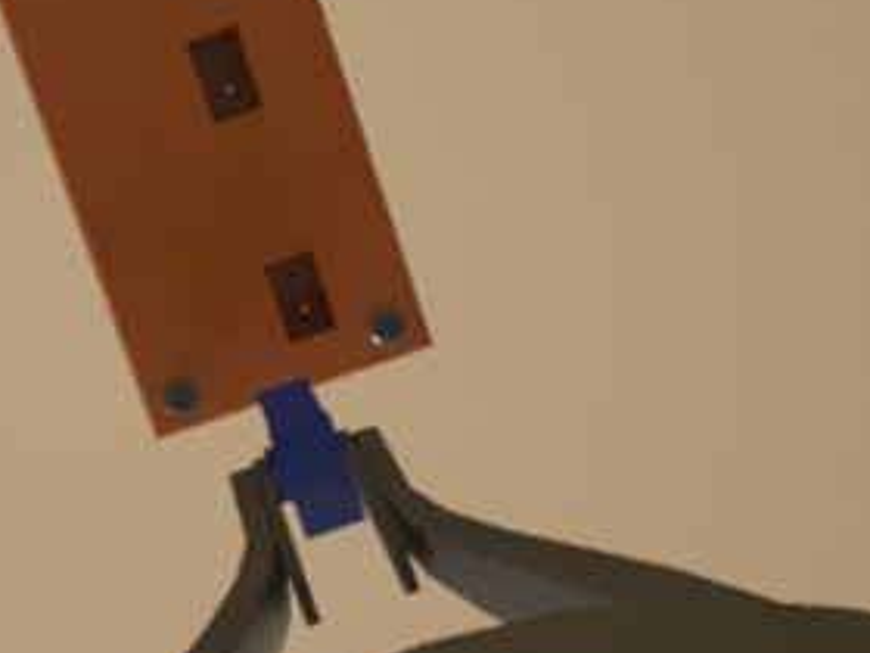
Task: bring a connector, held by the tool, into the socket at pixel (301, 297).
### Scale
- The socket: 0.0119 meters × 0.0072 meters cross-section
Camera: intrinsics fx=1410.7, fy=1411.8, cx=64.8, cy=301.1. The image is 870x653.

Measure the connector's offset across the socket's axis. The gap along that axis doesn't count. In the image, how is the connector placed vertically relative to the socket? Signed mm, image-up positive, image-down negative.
-12.8 mm

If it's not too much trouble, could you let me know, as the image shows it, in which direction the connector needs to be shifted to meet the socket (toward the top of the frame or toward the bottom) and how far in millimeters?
Toward the top of the frame, 12.8 mm

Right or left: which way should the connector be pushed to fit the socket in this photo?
It should be pushed to the right.
